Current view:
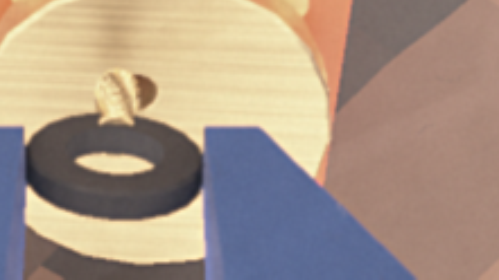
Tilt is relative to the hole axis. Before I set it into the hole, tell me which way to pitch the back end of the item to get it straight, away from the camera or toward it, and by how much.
Away from the camera by 15.4°

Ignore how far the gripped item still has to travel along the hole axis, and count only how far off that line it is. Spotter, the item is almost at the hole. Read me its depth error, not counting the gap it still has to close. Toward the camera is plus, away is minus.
+2.5 mm

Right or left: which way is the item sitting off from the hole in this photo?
left

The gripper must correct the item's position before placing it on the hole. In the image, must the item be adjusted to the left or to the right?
To the right

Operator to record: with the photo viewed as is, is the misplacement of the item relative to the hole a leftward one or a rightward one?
Leftward
